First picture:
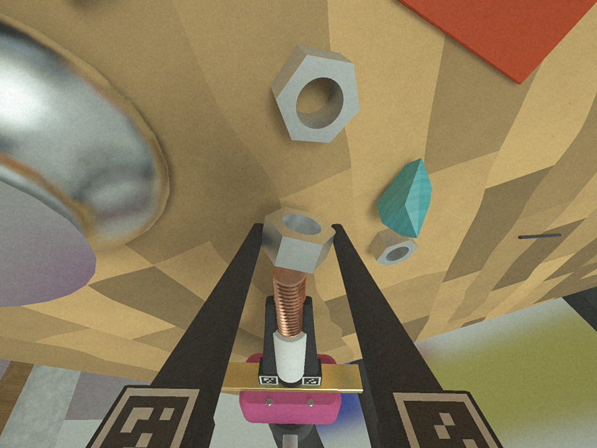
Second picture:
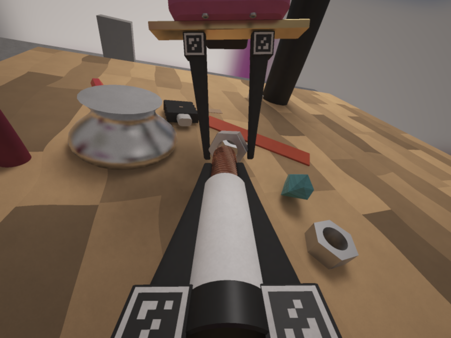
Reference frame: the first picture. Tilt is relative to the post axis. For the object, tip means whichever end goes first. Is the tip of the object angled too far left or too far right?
Too far left
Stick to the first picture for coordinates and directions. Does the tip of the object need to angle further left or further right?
Further right
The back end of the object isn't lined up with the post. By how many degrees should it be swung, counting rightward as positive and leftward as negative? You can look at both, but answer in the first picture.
-14.6°
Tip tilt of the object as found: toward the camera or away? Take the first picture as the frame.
As found, the tip is tilted 7.2° toward the camera.
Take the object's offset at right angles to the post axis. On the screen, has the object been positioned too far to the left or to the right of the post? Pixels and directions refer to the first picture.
It has been positioned too far to the right.
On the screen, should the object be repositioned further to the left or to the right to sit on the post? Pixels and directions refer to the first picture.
It should be repositioned further to the left.
